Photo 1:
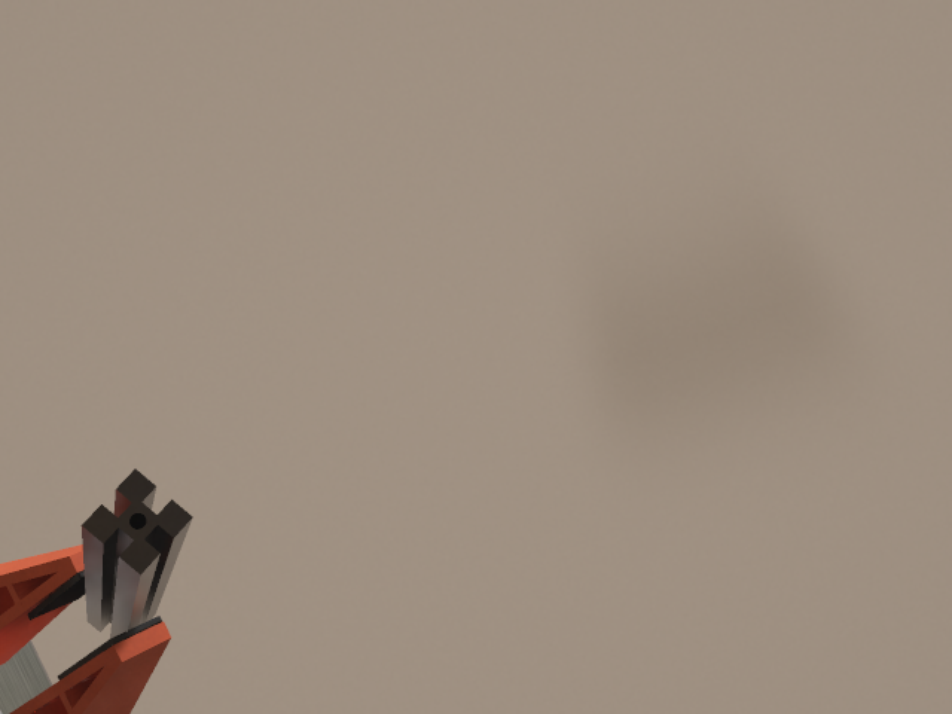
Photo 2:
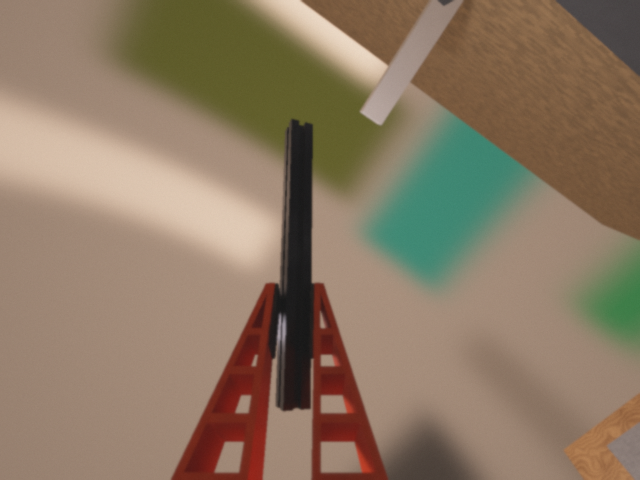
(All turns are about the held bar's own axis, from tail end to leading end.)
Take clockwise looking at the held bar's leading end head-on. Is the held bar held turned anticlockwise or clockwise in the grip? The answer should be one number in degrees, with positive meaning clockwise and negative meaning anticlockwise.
-22
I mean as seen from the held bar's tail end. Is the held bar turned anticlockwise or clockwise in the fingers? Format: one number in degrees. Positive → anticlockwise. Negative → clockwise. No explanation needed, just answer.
-22
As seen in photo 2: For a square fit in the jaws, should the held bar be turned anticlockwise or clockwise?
anticlockwise
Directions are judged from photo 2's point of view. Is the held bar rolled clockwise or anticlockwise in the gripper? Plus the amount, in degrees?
22° clockwise
